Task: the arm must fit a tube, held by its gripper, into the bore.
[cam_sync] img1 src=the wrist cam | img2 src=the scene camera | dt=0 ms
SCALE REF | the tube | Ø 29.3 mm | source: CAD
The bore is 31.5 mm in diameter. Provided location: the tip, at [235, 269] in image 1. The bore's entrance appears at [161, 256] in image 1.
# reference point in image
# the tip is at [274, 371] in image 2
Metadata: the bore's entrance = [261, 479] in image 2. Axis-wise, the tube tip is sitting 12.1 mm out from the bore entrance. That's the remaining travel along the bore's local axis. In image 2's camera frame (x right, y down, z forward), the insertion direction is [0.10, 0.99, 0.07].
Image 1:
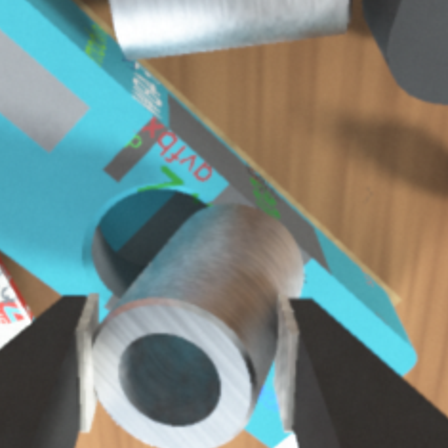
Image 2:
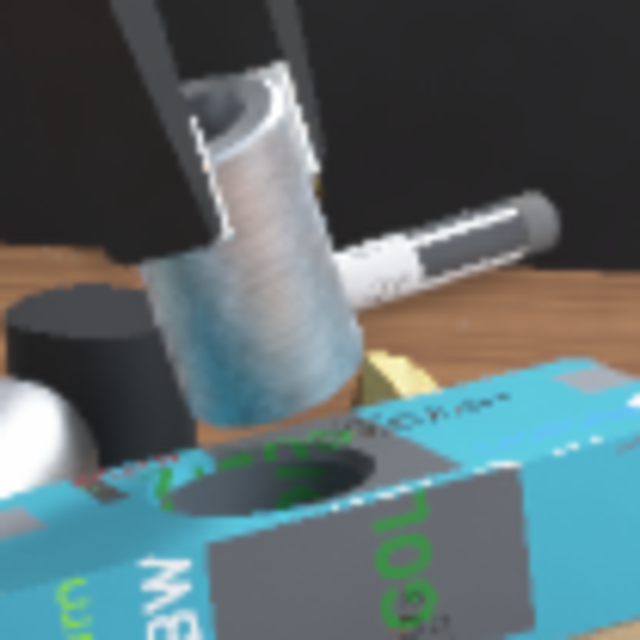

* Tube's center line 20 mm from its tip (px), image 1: [210, 310]

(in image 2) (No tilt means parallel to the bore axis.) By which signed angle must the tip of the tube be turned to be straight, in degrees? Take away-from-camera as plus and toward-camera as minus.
-16°
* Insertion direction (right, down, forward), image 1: [-0.08, -0.51, 0.86]

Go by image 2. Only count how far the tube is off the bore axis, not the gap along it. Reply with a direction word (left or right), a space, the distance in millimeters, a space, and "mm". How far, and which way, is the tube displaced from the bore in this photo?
right 3.8 mm

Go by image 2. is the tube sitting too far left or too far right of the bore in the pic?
too far right

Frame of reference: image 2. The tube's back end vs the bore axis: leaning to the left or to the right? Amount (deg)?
Left, 11°

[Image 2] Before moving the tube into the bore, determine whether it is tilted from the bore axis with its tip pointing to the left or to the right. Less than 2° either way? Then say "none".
Right
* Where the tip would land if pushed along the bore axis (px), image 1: [231, 243]
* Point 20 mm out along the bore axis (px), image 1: [161, 302]
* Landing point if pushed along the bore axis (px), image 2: [282, 446]
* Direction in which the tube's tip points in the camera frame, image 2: [0.26, 0.90, 0.35]

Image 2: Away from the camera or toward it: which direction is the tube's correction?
Toward the camera.
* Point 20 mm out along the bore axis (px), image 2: [248, 351]

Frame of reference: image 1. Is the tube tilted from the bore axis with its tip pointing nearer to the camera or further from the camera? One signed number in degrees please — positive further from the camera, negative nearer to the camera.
6

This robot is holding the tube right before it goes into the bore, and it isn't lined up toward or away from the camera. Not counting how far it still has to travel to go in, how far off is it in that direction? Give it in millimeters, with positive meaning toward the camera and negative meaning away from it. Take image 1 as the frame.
+1.8 mm
